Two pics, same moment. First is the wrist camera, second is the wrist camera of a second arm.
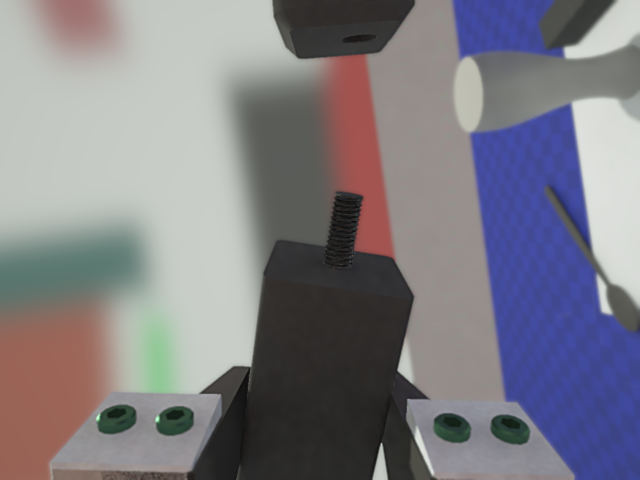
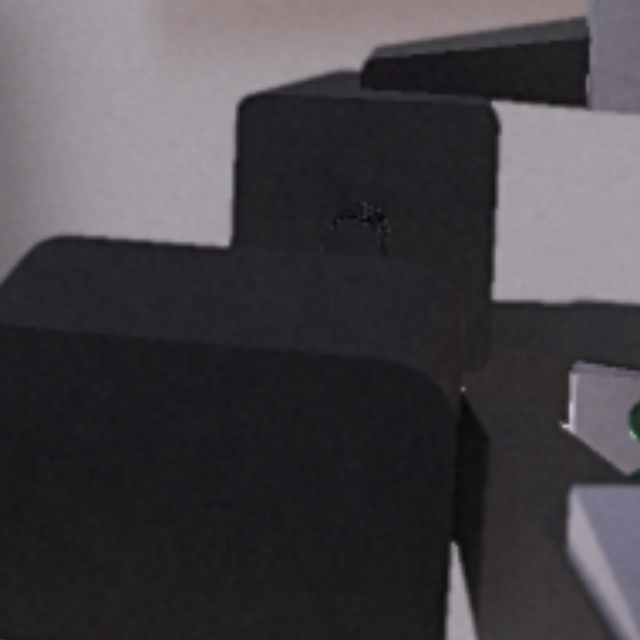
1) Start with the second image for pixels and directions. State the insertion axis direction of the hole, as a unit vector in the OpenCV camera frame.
[-0.20, 0.23, -0.95]

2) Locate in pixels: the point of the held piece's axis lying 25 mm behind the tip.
[367, 217]

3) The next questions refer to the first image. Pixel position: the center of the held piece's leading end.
[349, 193]

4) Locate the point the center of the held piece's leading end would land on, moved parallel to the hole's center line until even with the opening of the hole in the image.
[339, 36]

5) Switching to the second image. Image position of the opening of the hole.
[268, 342]

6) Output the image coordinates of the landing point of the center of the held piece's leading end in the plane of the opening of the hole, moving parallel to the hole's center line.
[311, 393]

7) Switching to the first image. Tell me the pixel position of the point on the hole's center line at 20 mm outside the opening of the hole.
[365, 149]

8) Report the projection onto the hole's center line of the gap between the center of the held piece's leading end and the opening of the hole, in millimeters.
28

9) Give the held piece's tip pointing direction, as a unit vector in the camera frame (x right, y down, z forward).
[0.16, -0.96, -0.24]

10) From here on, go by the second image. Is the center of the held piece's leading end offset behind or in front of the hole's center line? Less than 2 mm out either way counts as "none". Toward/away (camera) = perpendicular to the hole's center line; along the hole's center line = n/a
Behind

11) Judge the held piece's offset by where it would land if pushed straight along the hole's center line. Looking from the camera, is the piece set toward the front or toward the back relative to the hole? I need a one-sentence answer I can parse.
It is set toward the back.

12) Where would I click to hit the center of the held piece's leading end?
[351, 252]

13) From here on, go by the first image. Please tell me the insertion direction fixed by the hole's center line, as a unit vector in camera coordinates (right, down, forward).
[-0.08, -0.97, -0.22]

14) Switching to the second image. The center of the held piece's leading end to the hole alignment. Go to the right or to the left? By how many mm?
4 mm left

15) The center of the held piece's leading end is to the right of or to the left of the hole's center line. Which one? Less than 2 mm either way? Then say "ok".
Right

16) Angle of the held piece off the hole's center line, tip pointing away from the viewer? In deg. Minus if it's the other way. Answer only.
-13

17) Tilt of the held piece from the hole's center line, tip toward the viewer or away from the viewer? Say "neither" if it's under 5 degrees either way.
Toward

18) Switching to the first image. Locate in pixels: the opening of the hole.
[359, 39]

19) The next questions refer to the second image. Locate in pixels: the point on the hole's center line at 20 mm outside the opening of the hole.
[304, 242]
